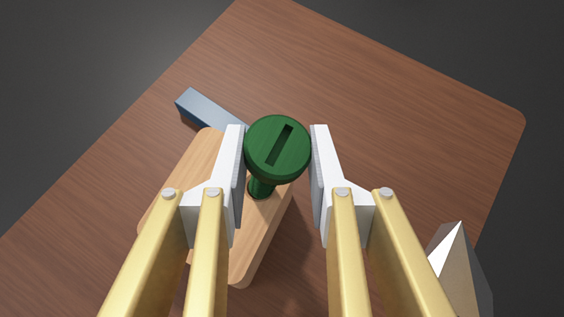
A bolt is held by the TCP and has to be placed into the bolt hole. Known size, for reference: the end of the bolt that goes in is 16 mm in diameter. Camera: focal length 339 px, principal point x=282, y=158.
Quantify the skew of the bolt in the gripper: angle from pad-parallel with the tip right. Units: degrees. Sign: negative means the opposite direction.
-9

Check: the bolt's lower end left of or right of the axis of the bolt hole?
Right

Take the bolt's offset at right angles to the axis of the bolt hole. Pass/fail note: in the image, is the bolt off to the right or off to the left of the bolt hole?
Off to the right

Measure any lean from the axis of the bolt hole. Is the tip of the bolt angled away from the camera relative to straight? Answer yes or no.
yes

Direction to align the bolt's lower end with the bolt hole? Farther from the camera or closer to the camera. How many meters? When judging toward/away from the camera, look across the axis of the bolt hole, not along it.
Farther, 0.0016 m

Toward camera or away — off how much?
1.6 mm toward the camera.

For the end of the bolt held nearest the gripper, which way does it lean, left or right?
right

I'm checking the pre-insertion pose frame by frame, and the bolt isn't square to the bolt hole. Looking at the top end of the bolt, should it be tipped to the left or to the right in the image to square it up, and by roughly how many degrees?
To the left, about 8°

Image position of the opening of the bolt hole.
x=259, y=186

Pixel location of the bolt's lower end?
x=261, y=187

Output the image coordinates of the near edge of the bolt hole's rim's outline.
x=261, y=198

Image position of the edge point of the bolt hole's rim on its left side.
x=246, y=188

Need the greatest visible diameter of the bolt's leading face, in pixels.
23 px

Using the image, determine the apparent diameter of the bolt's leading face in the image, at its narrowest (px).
22 px

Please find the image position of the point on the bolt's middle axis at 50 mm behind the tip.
x=272, y=161

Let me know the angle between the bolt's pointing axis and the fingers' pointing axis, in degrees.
57 degrees

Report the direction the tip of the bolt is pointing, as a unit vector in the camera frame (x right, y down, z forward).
[-0.17, 0.33, 0.93]

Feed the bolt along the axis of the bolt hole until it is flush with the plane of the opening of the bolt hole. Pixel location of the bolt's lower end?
x=261, y=188

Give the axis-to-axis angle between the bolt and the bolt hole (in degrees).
10 degrees
